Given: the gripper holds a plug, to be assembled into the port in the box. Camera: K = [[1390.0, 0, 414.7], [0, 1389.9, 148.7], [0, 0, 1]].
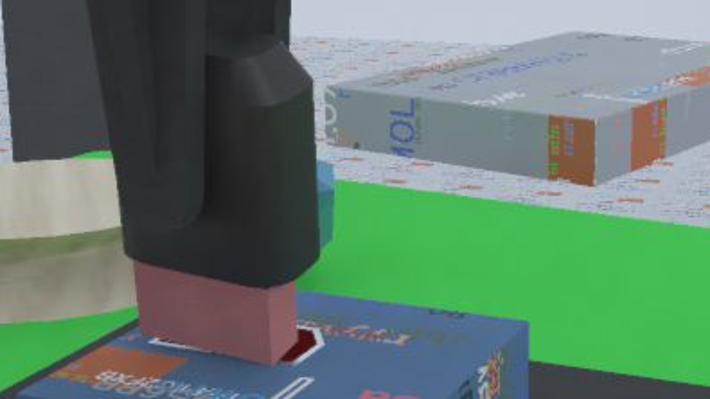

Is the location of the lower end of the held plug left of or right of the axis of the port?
left
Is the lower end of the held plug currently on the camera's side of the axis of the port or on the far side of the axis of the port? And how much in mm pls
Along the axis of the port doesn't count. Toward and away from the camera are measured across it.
camera's side, 2.8 mm
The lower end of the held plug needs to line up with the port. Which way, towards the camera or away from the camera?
away
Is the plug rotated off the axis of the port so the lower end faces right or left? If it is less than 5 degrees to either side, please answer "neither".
neither
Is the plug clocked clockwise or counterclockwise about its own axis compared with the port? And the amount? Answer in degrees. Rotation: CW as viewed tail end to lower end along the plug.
clockwise, 1 degree
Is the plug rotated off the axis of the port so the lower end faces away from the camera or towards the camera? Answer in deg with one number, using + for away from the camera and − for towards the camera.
10
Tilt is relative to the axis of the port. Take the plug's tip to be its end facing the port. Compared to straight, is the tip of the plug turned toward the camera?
No
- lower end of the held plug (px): x=227, y=330
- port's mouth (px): x=245, y=337
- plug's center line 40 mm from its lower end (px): x=210, y=95
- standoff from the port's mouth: 2.3 mm
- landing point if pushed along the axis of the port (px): x=228, y=344
